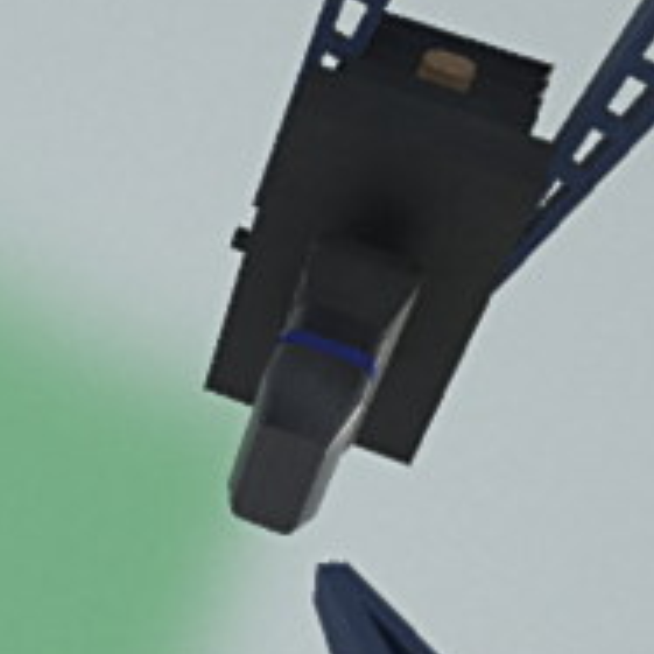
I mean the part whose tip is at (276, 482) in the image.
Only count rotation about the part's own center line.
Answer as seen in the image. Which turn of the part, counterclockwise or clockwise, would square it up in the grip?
clockwise
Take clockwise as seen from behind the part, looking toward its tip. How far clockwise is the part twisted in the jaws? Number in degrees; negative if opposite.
11
